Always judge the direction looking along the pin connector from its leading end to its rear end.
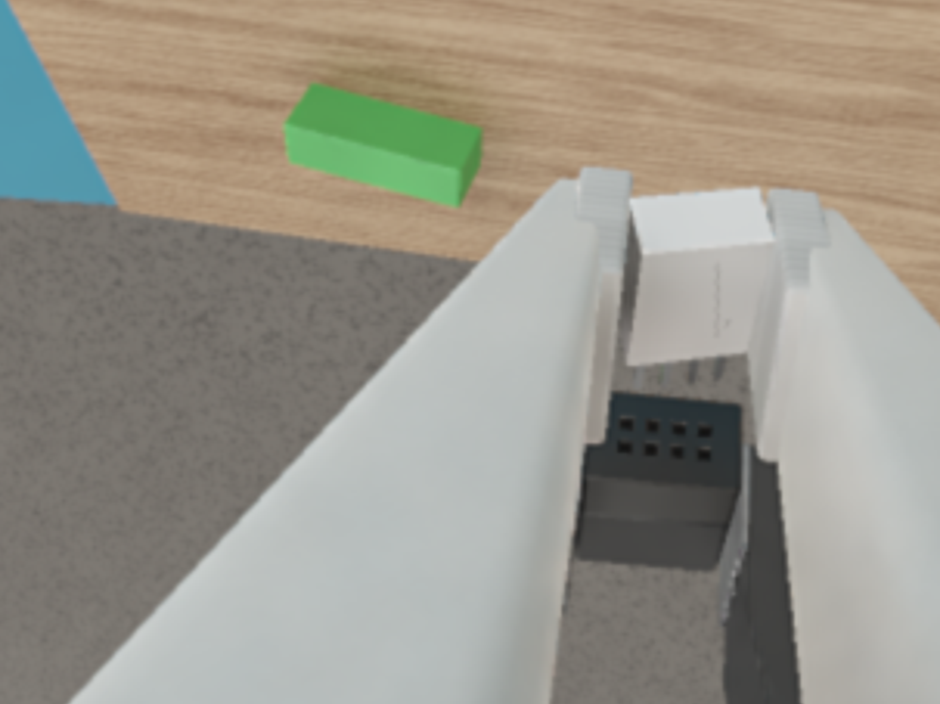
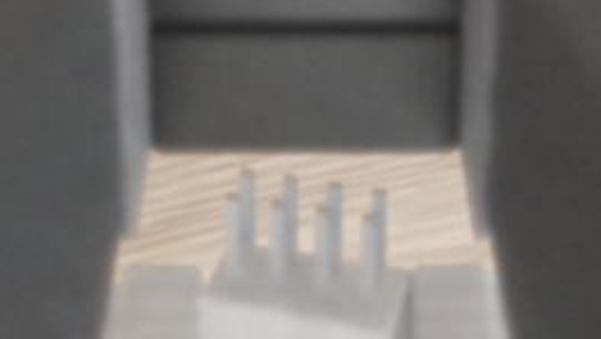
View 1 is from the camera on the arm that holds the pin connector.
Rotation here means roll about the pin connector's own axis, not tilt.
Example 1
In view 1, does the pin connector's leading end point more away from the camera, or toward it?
away
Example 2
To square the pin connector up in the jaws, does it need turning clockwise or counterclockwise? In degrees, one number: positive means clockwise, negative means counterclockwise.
-15
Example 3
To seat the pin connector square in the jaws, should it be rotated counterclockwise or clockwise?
counterclockwise
